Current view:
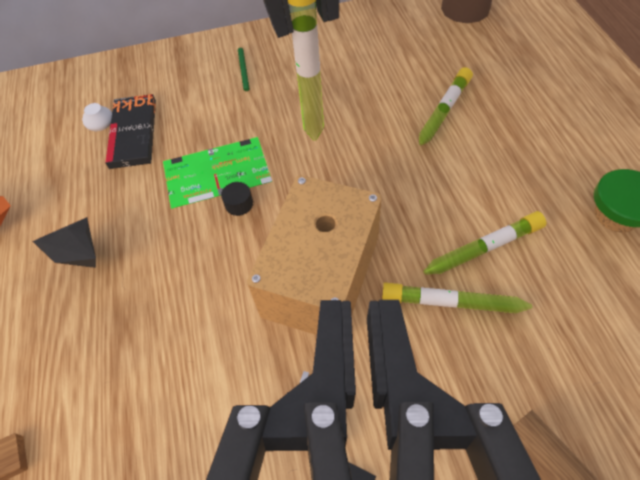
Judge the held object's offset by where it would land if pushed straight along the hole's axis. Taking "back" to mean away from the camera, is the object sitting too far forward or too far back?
too far back
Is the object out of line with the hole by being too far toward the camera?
No
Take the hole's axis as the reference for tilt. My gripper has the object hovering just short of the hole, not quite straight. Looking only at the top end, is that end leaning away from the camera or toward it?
Toward the camera.
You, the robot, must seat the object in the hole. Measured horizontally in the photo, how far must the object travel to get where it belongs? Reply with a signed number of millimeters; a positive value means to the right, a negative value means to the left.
+2.1 mm
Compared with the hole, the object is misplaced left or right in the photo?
Left
